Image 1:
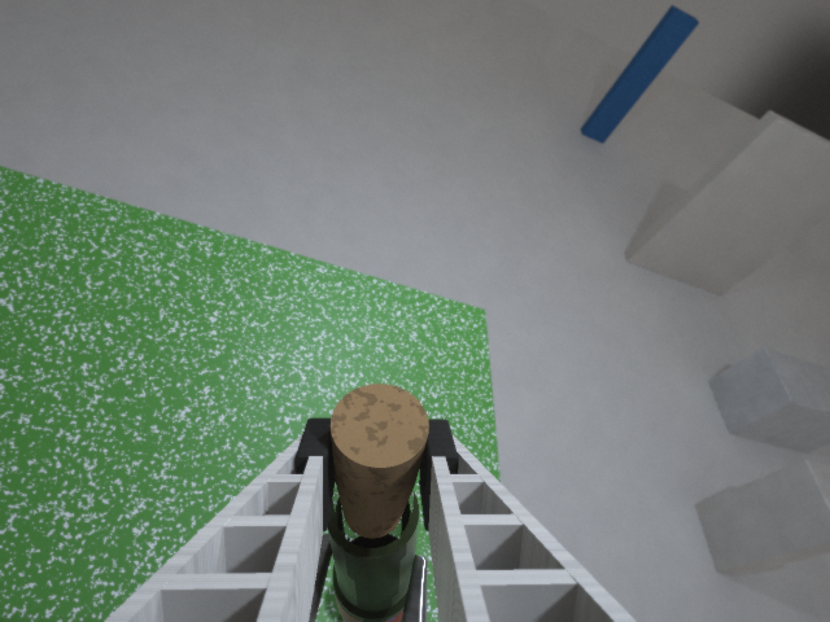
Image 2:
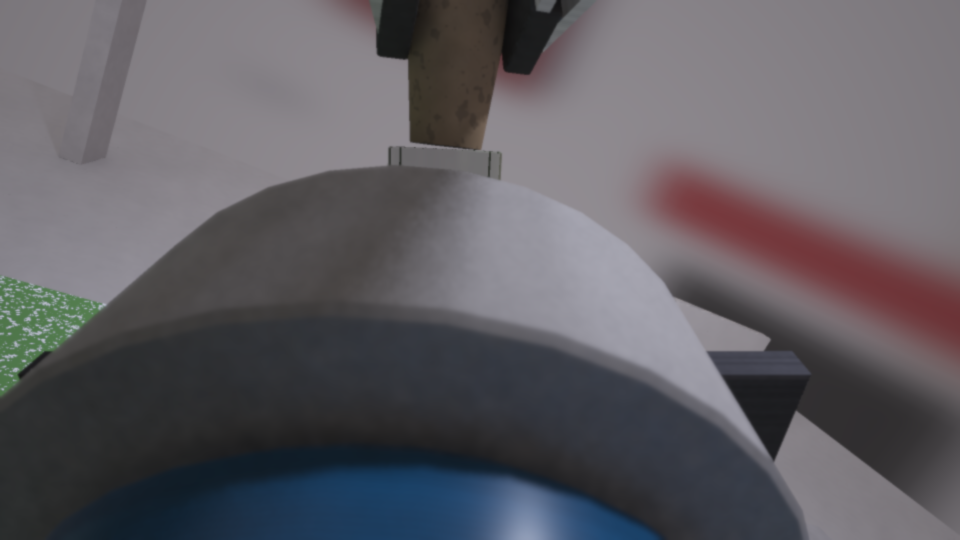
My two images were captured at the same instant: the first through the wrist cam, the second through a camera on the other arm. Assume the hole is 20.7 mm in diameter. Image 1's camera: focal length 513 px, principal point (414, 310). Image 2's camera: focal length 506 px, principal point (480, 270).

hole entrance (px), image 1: (372, 510)
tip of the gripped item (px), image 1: (372, 508)
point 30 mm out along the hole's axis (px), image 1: (370, 452)
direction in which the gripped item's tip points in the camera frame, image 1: [-0.10, 0.72, 0.69]
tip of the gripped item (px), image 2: (445, 146)
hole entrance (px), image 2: (445, 149)
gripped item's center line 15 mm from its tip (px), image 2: (452, 76)
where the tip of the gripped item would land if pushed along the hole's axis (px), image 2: (445, 149)
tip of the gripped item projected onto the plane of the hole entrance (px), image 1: (372, 509)

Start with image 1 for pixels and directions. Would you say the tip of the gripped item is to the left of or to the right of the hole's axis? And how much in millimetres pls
0 mm
